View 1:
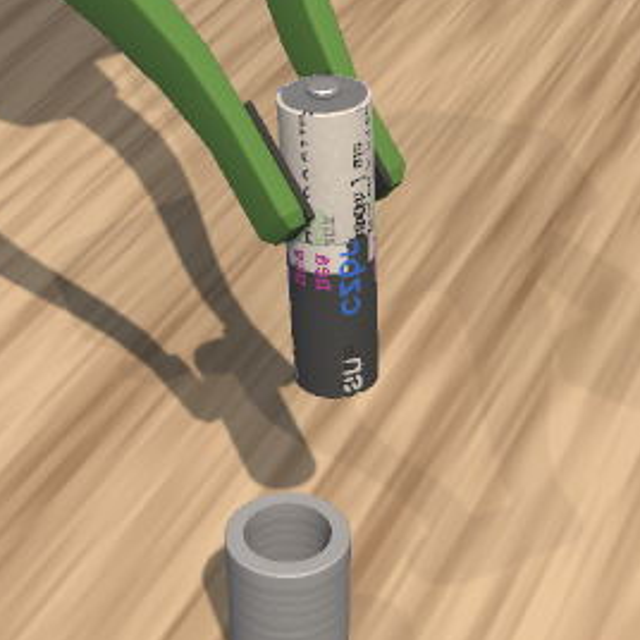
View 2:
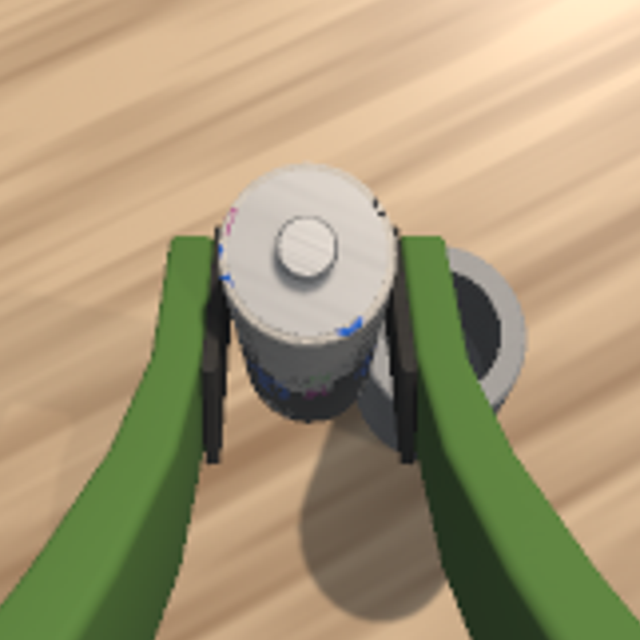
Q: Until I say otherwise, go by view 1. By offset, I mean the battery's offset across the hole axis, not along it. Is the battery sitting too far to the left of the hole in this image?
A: No

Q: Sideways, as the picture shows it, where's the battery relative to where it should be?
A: Too far right

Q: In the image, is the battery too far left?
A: No

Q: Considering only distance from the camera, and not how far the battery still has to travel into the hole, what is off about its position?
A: It is too far from the camera

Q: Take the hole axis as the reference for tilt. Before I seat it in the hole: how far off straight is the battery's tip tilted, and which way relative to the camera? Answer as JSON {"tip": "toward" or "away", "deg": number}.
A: {"tip": "toward", "deg": 3}

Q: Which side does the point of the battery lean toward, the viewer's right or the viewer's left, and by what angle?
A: The viewer's right, 3°
